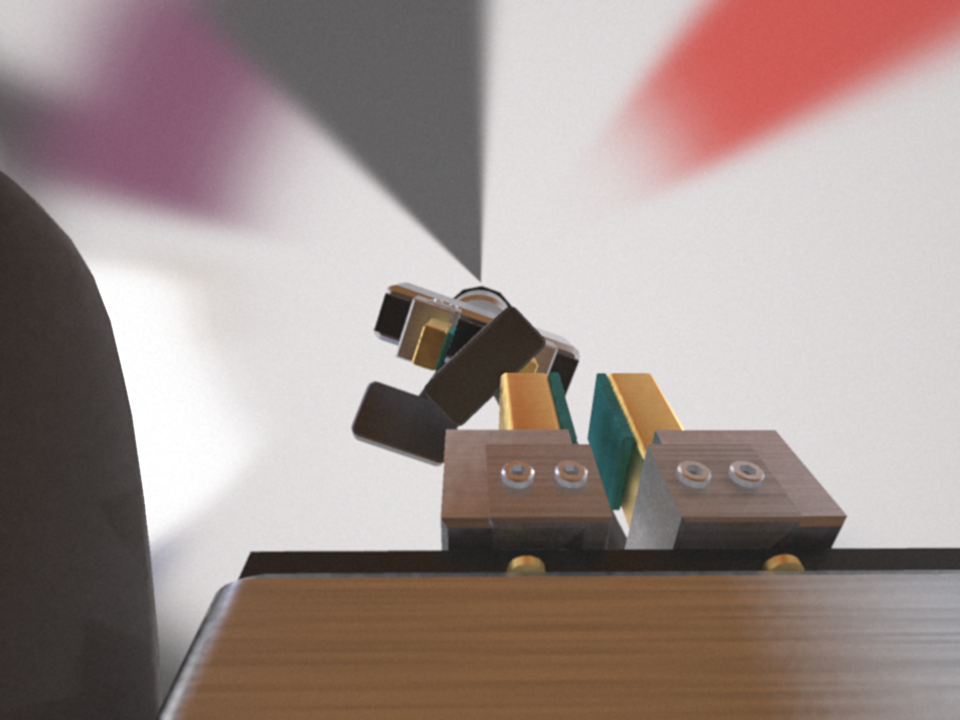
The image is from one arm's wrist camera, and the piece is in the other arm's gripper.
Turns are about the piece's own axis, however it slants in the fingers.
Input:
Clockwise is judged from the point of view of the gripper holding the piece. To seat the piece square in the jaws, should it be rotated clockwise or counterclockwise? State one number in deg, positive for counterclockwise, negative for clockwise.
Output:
-27

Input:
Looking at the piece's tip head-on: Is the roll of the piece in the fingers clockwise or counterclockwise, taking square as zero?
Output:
clockwise

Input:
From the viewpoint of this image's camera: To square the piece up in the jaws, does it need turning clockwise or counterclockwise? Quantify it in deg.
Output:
27° counterclockwise
